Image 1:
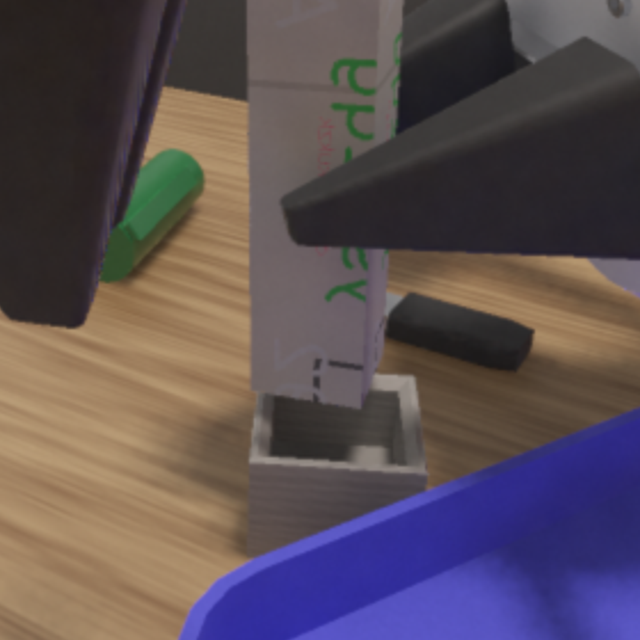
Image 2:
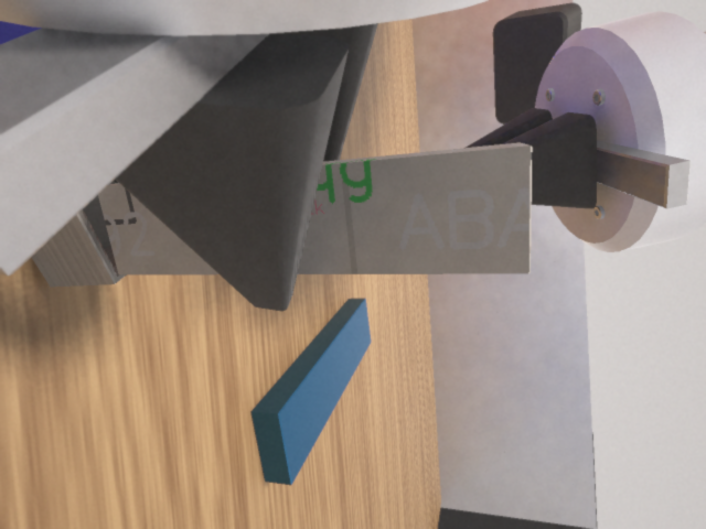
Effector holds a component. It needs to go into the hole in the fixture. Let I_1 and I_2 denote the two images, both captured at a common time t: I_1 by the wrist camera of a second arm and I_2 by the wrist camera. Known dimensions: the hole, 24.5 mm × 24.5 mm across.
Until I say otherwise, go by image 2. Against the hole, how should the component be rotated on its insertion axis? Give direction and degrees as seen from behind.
Anticlockwise 14°
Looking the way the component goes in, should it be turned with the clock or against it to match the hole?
Against it
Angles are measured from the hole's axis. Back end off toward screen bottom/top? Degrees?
Toward screen bottom, 2°
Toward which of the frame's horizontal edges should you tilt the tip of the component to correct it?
Toward the bottom edge
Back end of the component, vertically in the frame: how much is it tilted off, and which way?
2°, down
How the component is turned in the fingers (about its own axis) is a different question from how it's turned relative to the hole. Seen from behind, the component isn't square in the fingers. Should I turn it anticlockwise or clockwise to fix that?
anticlockwise
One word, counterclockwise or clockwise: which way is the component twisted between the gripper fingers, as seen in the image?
clockwise
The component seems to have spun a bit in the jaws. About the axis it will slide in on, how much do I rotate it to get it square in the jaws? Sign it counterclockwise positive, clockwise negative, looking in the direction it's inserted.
27°
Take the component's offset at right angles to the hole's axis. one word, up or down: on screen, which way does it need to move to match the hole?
up
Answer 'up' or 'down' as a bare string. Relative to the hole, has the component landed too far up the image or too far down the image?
down
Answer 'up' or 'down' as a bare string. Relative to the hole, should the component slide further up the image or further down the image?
up
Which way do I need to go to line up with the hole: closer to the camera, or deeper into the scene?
Deeper into the scene.
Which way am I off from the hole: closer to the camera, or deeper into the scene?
Closer to the camera.
